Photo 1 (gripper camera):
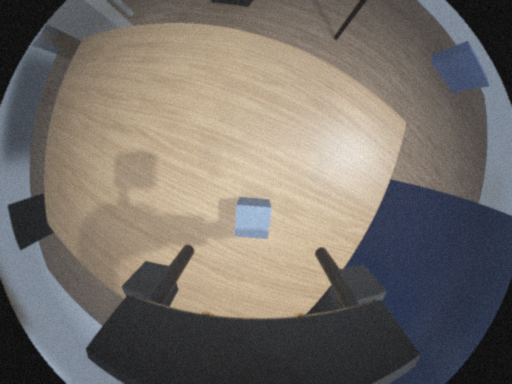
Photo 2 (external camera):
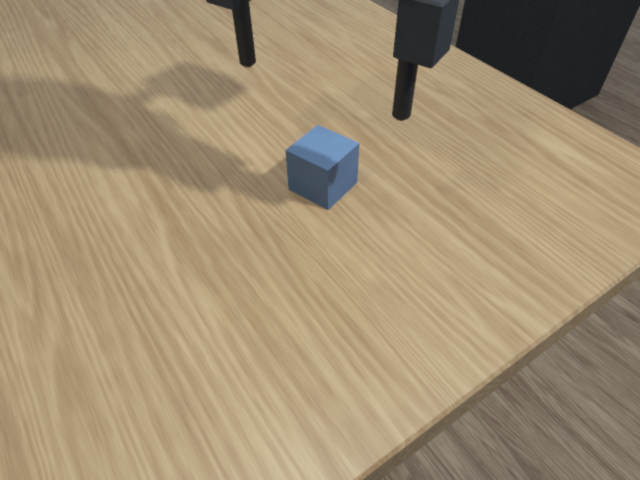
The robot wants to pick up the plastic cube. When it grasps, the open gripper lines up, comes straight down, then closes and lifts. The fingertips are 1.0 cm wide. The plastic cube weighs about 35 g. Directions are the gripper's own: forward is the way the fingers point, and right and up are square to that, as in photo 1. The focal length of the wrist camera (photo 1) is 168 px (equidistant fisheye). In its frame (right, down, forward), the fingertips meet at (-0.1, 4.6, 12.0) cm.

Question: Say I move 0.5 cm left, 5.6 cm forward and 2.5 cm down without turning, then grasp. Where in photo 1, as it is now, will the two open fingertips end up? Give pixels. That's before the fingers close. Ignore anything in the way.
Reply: (209, 243) and (291, 245)

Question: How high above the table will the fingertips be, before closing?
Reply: 2.3 cm

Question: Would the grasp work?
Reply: No

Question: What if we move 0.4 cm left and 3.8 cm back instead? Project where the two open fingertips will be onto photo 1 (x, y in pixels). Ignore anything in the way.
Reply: (170, 278) and (325, 283)

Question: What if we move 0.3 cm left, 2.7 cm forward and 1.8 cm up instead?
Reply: (199, 216) and (304, 218)
